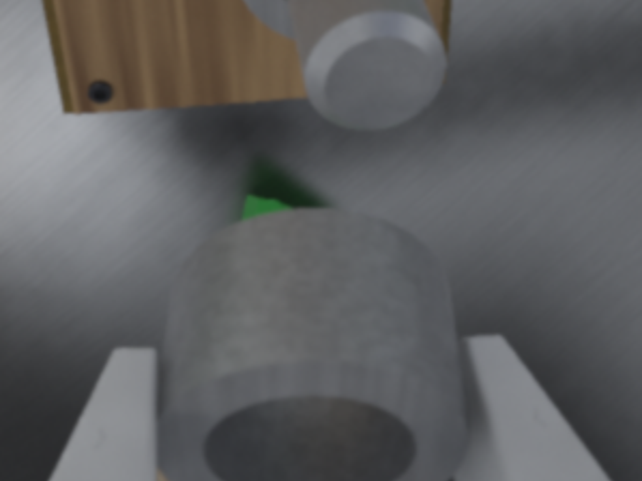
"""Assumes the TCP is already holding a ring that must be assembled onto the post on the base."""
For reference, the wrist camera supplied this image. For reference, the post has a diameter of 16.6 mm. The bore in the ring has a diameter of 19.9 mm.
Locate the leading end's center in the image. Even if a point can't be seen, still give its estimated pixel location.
[310, 305]

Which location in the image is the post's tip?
[379, 83]

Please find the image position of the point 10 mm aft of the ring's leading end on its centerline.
[310, 381]

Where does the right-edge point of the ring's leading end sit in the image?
[448, 285]

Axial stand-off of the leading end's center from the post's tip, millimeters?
18.8 mm

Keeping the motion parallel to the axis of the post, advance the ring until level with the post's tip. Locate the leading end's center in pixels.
[293, 188]

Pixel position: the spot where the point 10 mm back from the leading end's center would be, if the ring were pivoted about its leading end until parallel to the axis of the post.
[321, 380]

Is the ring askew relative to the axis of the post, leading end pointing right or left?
Right

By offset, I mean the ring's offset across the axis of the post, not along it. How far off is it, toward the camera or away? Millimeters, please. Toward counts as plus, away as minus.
-12.7 mm
